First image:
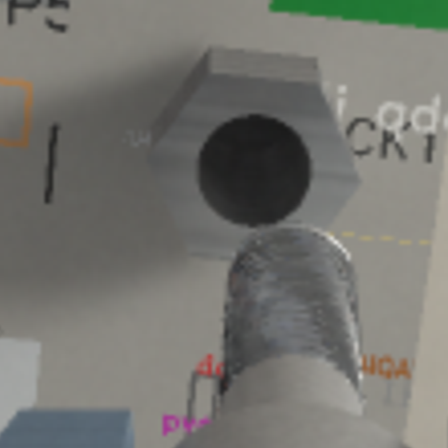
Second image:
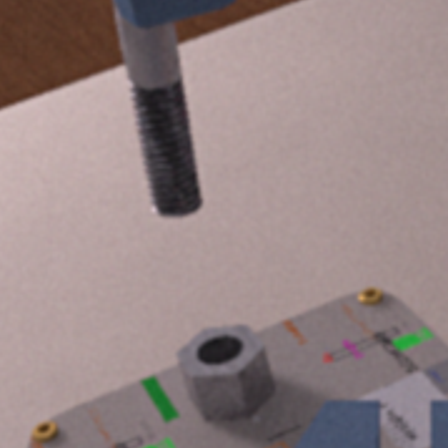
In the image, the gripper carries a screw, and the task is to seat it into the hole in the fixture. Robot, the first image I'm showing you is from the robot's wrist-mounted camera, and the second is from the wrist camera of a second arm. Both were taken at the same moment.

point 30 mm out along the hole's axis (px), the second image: (184, 227)
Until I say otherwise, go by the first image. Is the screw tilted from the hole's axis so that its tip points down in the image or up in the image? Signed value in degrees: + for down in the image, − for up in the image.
-5.2
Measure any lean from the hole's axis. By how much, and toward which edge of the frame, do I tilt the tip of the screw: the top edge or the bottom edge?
5.2° toward the bottom edge
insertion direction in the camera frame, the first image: [-0.03, -0.35, 0.94]
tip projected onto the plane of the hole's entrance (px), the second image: (217, 344)
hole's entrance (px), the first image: (254, 171)
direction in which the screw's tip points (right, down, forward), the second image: [0.03, 0.77, 0.64]
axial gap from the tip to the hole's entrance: 33.4 mm
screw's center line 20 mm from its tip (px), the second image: (160, 108)
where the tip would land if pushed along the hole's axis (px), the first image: (279, 177)
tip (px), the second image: (177, 206)
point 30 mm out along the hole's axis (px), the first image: (260, 261)
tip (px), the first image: (291, 280)
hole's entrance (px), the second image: (219, 350)
